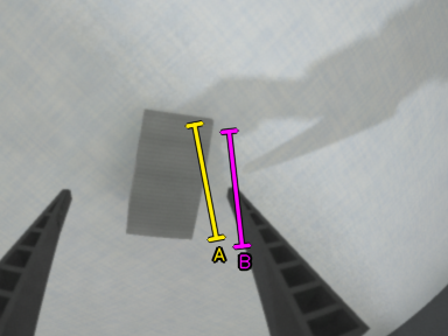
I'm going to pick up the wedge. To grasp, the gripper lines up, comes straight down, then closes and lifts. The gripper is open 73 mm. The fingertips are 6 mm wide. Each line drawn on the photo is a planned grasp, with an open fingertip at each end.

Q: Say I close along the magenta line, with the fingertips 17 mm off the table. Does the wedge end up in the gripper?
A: No
